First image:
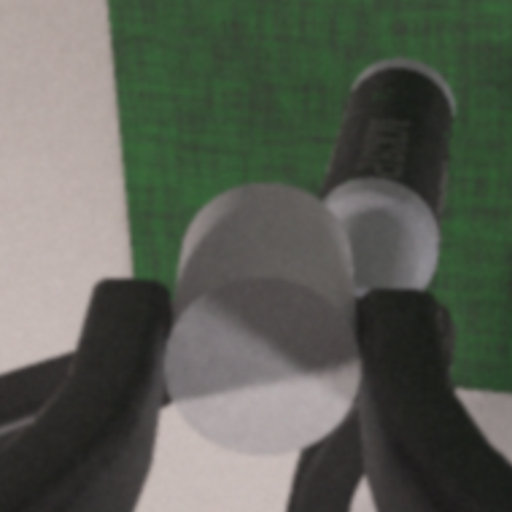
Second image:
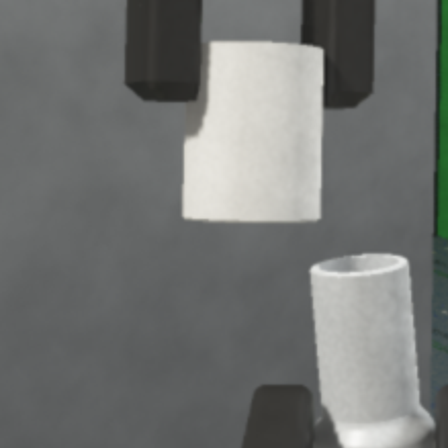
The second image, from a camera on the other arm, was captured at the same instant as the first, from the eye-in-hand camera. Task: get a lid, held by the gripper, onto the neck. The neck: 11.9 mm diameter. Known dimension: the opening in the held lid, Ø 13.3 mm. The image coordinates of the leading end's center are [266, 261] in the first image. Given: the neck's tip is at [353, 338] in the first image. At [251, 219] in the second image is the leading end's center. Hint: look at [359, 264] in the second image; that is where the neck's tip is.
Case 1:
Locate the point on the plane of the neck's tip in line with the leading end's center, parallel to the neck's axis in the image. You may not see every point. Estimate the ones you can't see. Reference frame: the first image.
[275, 235]
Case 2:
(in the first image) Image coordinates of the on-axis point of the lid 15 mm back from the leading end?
[263, 332]
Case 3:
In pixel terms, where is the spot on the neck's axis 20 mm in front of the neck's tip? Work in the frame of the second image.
[345, 99]
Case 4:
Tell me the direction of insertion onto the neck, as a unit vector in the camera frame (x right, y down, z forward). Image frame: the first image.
[0.15, -0.25, 0.96]
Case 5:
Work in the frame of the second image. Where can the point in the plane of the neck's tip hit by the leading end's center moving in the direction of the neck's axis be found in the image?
[255, 265]
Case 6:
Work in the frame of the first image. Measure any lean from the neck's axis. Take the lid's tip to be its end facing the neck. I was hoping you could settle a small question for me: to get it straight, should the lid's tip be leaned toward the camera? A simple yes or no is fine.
Yes
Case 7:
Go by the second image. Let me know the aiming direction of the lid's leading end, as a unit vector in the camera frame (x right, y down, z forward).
[-0.02, 1.00, -0.05]
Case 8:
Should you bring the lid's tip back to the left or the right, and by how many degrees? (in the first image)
The right, 7°
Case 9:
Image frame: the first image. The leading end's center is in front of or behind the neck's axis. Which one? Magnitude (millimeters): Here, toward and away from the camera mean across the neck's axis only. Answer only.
8.9 mm in front
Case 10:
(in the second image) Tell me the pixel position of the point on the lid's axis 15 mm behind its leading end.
[254, 99]
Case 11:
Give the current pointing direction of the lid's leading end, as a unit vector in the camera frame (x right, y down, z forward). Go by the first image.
[0.01, -0.22, 0.98]
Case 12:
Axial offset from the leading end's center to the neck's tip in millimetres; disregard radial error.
5.7 mm
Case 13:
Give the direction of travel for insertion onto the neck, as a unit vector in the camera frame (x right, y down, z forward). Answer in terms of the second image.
[0.08, 0.99, 0.06]
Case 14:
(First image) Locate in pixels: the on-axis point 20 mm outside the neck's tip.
[330, 448]
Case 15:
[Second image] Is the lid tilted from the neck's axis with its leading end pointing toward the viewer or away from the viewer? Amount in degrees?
6° toward
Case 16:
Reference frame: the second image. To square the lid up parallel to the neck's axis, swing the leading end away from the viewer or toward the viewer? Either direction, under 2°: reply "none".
Away
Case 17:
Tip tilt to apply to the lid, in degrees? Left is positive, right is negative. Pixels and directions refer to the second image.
-6°
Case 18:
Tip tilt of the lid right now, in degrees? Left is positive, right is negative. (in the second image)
+6°
